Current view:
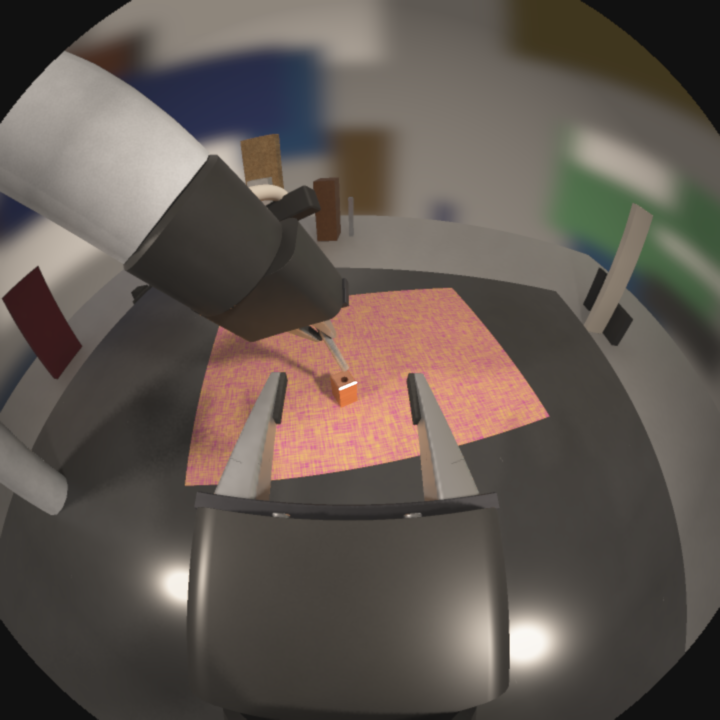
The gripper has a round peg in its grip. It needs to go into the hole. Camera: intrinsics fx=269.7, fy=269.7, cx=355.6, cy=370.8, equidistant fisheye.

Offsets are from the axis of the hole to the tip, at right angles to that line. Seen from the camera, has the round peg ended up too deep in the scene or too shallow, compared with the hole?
Too shallow
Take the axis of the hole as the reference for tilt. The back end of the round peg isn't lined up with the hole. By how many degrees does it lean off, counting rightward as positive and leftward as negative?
-20.7°
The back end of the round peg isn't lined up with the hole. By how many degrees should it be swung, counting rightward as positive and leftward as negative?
+20.7°
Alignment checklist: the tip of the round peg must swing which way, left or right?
left
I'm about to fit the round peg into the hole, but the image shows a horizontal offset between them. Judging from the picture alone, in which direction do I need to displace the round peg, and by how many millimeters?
Left, 1.7 mm.
